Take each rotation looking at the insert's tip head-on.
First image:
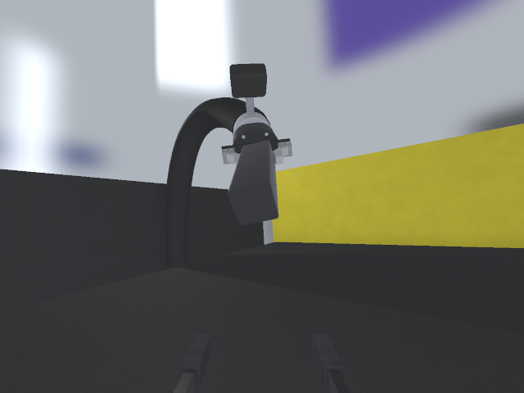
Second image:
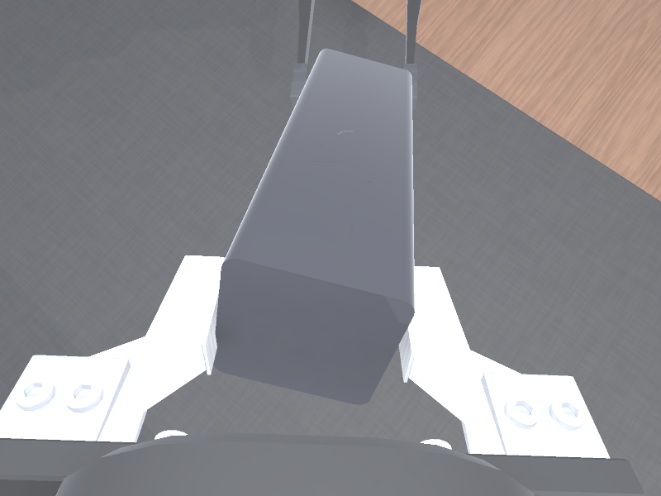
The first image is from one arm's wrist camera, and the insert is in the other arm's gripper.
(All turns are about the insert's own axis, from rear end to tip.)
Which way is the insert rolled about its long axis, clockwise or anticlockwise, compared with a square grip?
anticlockwise

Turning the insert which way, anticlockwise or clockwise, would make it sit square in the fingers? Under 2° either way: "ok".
clockwise
